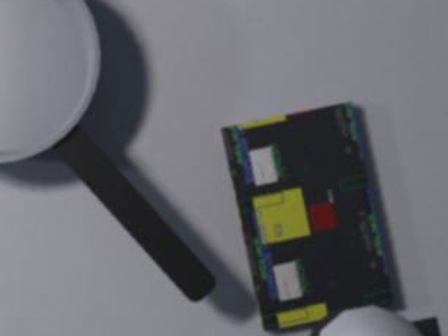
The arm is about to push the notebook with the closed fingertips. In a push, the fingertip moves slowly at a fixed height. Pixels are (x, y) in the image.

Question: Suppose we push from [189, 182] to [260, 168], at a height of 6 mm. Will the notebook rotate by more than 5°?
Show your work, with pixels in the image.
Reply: In the image, it goes mostly right.
The center of mass is at [306, 215].
The push's line passes above the center of mass.
Pushing right, above the center of mass, turns it clockwise.
Answer: Yes
